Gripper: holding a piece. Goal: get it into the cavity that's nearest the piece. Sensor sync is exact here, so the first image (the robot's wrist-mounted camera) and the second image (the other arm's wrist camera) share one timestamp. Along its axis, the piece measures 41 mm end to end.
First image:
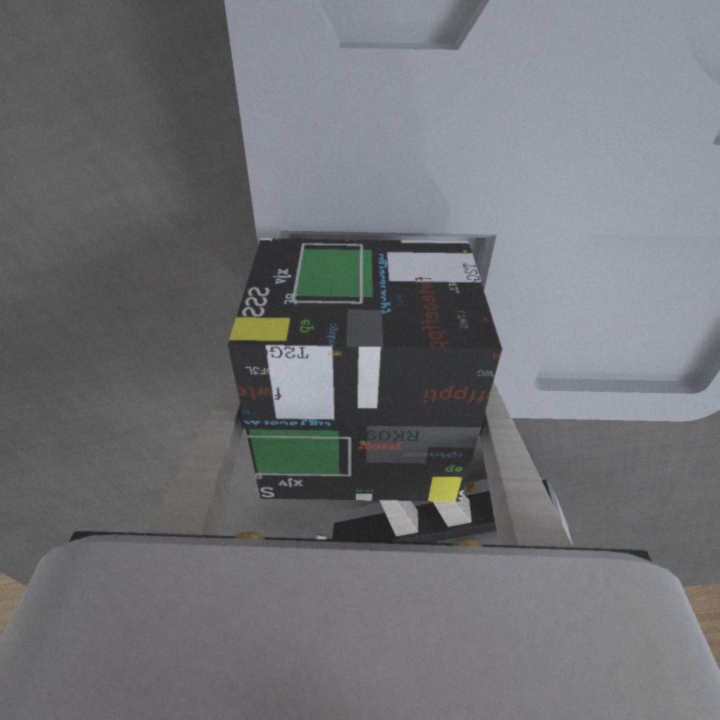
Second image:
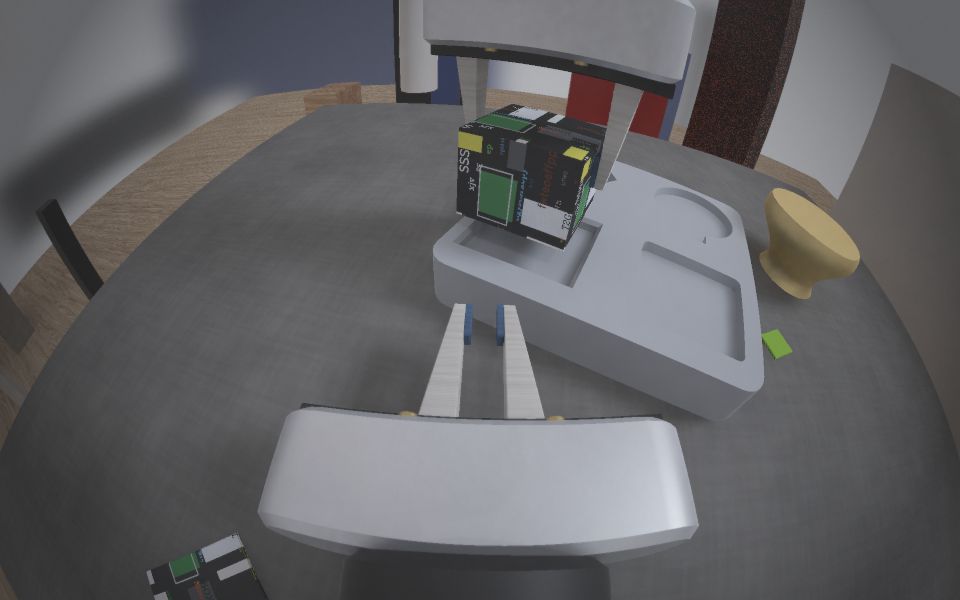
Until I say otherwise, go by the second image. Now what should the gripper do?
Move the piece 4.3 mm to the right and 7.3 mm toward the viewer. Then slide it straight in.
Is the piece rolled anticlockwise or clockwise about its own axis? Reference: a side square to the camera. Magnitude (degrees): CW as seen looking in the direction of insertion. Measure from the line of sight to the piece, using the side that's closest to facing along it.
18° clockwise
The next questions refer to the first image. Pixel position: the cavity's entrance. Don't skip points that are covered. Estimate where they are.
[383, 319]
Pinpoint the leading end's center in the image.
[362, 322]
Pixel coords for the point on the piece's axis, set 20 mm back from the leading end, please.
[362, 370]
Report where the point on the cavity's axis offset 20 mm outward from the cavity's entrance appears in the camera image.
[384, 363]
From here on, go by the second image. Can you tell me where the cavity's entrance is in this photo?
[534, 231]
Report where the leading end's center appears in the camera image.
[529, 206]
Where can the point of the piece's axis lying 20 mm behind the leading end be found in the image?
[535, 169]
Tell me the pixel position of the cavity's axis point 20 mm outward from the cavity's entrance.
[540, 195]
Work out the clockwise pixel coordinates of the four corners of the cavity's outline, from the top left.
[458, 241], [508, 193], [599, 224], [569, 283]
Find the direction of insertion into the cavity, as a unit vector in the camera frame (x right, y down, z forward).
[-0.05, 0.69, 0.72]
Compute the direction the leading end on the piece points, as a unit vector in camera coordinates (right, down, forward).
[-0.06, 0.69, 0.72]
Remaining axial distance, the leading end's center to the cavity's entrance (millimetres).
9.2 mm
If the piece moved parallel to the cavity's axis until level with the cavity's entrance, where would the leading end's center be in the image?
[527, 221]
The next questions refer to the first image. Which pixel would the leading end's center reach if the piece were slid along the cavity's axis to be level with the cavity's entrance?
[362, 303]
